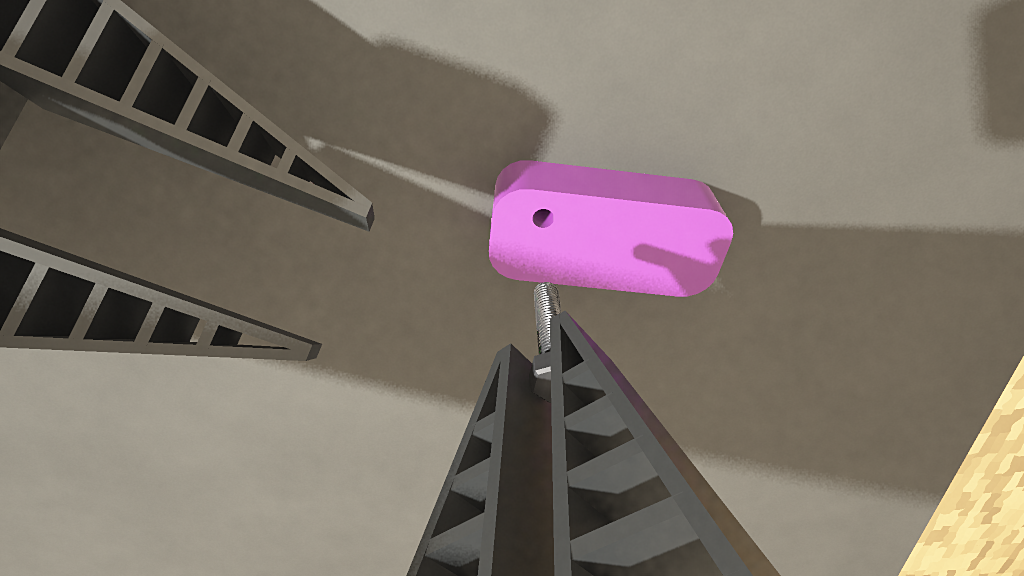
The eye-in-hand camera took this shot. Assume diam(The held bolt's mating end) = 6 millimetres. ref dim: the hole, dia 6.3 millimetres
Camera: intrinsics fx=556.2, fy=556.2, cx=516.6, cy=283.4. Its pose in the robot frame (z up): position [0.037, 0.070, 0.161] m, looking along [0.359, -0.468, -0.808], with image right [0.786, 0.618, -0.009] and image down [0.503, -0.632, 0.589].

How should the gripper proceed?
It's lined up and straight, so guide it straight in.
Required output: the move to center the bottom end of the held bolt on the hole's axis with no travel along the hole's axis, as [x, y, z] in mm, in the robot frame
[0.5, -0.1, 0.0]
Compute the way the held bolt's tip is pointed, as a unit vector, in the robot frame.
[-0.01, -0.04, -1.00]
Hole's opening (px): (543, 218)
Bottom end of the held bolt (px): (546, 291)
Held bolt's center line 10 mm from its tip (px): (548, 317)
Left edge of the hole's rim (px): (532, 219)
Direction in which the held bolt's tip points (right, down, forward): [-0.02, -0.57, 0.82]
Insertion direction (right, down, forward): [0.01, -0.59, 0.81]
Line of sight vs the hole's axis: 29.5 deg
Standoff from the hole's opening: 35.7 mm
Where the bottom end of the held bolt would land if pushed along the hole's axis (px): (541, 217)
